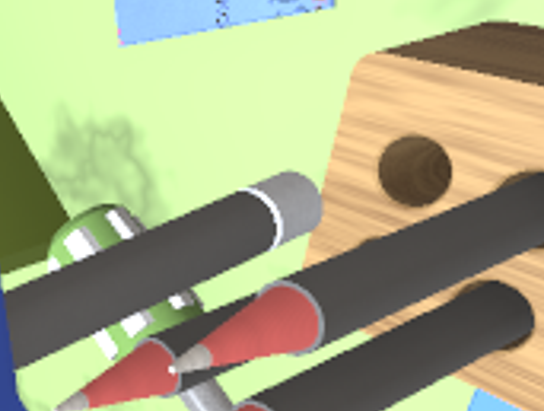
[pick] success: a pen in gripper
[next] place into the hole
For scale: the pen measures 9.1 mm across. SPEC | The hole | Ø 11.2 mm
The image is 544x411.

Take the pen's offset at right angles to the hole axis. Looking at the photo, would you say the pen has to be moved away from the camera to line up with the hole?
Yes
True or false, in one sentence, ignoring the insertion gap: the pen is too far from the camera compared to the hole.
False, it is not too far from the camera.
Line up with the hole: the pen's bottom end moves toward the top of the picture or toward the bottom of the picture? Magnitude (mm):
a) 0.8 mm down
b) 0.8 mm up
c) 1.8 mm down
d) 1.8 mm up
c
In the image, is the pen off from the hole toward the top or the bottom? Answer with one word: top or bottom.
top
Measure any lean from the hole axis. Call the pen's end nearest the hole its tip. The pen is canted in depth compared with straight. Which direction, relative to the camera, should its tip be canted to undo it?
Away from the camera
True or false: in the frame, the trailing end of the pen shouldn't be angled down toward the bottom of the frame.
True
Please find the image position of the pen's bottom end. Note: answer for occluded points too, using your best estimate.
(298,200)
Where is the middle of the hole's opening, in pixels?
(411,172)
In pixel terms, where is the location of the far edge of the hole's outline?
(378,184)
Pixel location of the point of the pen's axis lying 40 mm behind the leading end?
(71,303)
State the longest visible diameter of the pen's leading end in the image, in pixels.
52 px
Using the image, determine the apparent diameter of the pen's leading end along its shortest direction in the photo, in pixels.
42 px
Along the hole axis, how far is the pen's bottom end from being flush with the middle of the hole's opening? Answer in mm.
27.8 mm
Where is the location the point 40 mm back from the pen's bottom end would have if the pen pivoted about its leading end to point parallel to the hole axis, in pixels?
(74,281)
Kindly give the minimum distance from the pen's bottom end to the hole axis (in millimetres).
2.9 mm
